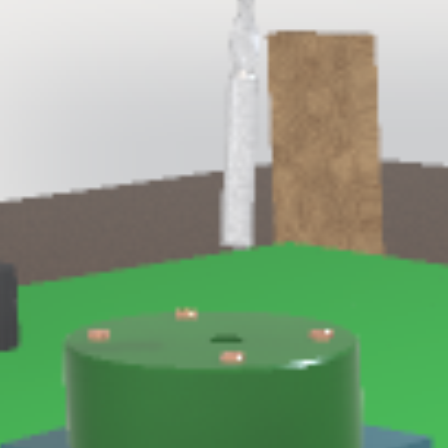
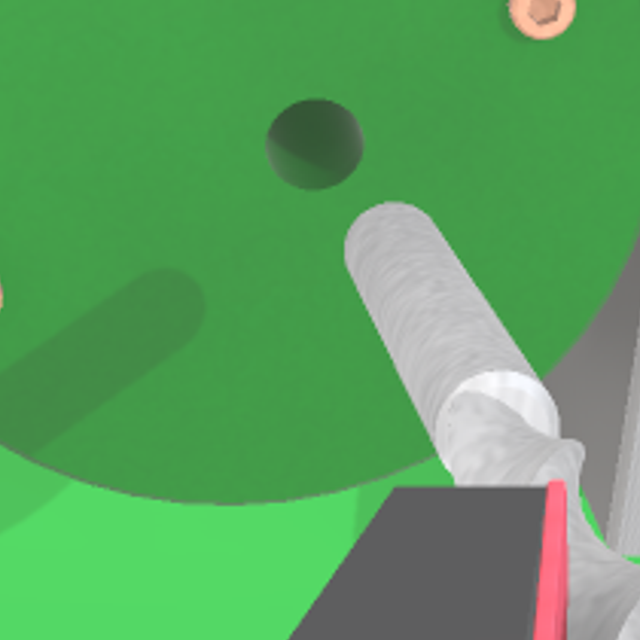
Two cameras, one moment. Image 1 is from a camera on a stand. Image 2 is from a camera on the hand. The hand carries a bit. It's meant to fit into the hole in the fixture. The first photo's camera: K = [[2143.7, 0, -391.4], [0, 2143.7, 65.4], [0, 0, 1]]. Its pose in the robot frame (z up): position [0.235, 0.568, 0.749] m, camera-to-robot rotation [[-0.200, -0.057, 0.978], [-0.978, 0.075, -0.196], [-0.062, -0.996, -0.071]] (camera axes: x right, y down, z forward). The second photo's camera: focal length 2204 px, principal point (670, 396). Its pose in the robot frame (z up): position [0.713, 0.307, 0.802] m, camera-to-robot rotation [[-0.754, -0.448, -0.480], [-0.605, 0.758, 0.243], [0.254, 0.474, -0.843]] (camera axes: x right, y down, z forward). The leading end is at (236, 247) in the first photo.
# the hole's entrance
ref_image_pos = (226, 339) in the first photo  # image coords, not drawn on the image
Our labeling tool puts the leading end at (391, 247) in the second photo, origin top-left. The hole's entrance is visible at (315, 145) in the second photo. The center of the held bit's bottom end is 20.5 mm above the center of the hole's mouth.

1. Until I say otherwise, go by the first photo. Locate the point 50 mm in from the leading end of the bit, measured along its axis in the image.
(245, 17)

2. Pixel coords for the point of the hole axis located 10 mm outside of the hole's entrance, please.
(224, 294)

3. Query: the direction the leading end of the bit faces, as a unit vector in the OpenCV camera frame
[-0.06, 1.00, -0.05]

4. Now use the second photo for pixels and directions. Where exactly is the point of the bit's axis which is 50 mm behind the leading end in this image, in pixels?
(551, 523)

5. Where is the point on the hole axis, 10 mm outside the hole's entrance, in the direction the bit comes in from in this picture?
(331, 198)

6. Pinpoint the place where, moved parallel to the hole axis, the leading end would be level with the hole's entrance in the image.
(350, 132)

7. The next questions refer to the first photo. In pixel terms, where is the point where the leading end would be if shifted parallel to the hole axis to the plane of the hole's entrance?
(240, 340)

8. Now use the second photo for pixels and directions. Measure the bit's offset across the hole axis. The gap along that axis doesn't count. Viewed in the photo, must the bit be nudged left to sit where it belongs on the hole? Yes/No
Yes

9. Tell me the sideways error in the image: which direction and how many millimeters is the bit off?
Right, 2.8 mm

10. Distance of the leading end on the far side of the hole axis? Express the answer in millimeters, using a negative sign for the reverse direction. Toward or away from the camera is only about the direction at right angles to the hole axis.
-0.1

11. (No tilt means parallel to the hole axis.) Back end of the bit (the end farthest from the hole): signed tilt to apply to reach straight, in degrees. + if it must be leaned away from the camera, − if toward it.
10°

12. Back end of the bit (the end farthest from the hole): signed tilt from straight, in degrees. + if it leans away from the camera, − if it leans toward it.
-10°
